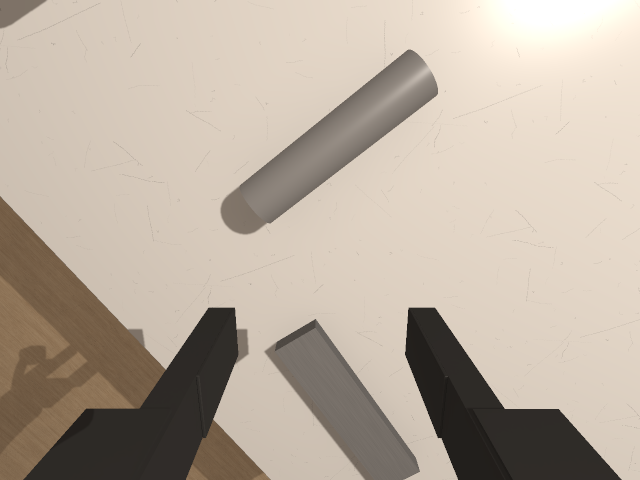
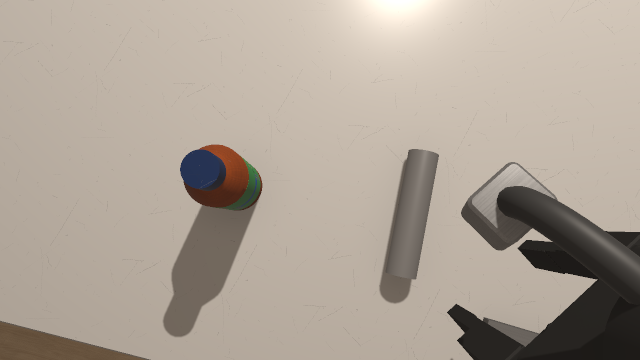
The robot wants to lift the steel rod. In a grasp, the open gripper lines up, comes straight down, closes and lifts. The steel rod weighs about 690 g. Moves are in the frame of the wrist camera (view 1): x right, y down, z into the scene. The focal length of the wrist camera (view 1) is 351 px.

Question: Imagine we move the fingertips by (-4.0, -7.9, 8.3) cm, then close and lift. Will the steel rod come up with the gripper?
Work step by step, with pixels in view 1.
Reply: Open fingertips: (203, 163) and (305, 163)
Their height above the table: 2.0 cm
Way in: a finger hits the steel rod at (305, 165).
Answer: No.

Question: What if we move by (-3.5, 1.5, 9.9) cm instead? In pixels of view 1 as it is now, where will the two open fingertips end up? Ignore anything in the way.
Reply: (218, 314) and (313, 314)

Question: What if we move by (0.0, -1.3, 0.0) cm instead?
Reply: (236, 295) and (406, 295)

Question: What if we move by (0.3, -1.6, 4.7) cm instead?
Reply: (265, 273) and (388, 273)
